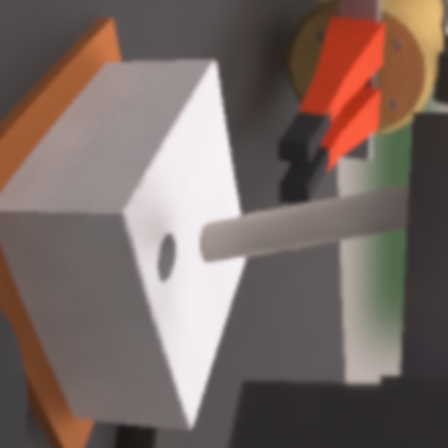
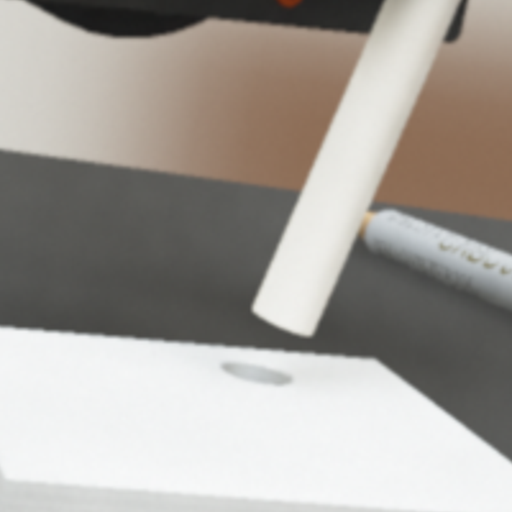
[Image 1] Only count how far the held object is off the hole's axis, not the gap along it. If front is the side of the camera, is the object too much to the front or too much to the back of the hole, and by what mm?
Too much to the back, 3.7 mm.
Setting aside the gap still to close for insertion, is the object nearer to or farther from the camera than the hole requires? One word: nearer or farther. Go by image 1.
farther
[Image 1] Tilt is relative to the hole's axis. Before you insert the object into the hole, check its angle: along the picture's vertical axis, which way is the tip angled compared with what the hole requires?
Down
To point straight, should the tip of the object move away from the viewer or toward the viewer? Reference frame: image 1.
toward
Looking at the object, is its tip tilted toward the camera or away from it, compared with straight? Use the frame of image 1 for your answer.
away
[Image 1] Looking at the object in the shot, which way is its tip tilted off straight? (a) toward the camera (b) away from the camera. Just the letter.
b
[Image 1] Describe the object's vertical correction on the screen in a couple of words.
Move it down
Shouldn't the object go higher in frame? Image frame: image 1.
No
